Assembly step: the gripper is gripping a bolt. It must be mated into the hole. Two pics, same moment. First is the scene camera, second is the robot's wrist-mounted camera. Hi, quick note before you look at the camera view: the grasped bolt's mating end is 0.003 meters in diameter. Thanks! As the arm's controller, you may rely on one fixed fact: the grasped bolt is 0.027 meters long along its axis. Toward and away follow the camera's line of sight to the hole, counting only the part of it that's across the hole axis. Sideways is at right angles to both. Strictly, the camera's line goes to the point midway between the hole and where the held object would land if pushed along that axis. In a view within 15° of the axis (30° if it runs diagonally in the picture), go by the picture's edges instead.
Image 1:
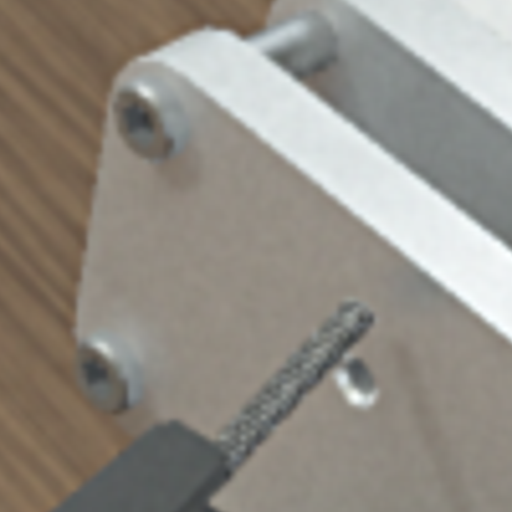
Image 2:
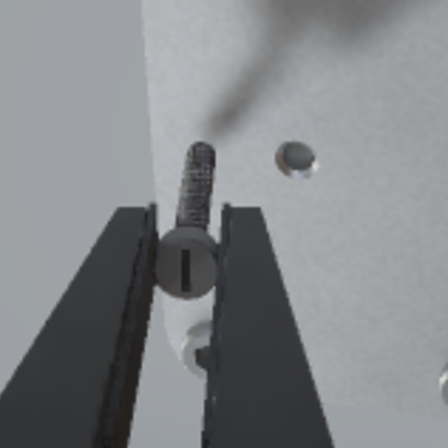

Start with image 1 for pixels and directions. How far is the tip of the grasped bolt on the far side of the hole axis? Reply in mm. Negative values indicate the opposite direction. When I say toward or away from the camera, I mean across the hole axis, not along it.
-8.0
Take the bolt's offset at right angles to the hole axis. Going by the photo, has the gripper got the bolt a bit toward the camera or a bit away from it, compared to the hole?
A bit toward the camera, 8.0 mm.
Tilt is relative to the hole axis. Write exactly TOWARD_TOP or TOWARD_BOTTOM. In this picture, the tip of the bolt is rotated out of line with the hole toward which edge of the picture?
TOWARD_TOP
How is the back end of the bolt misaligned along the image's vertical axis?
Tilted down
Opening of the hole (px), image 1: [355, 379]
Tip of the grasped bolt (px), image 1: [360, 310]
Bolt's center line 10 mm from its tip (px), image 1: [280, 396]
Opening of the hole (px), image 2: [296, 160]
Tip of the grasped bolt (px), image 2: [201, 155]
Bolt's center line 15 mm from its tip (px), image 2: [193, 214]
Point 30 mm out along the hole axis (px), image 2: [216, 346]
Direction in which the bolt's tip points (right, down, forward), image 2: [0.00, -0.34, 0.94]
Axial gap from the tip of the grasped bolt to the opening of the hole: 2.2 mm
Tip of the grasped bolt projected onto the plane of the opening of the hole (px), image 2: [206, 143]
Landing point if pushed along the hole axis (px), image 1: [381, 299]
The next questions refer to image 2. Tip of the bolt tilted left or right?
Left
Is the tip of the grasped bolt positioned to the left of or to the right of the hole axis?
Left
